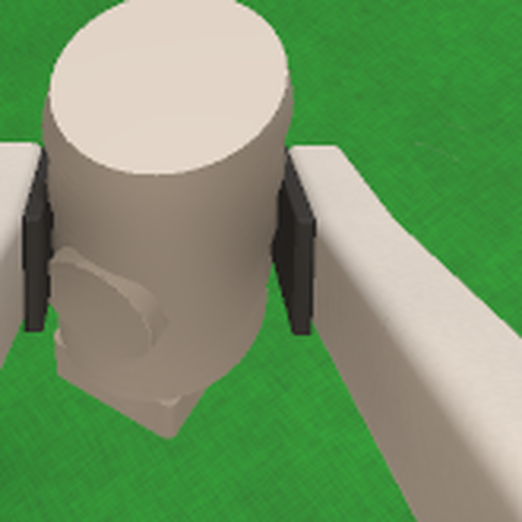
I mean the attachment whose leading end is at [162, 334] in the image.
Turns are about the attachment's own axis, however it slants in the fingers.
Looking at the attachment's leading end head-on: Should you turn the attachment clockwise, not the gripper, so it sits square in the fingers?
Yes

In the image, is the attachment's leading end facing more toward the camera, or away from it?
Away

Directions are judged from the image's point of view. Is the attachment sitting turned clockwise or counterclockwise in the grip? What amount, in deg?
Clockwise, 31.9 degrees

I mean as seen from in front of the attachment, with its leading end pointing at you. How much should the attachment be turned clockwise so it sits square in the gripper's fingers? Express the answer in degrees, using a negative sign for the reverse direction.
31.9
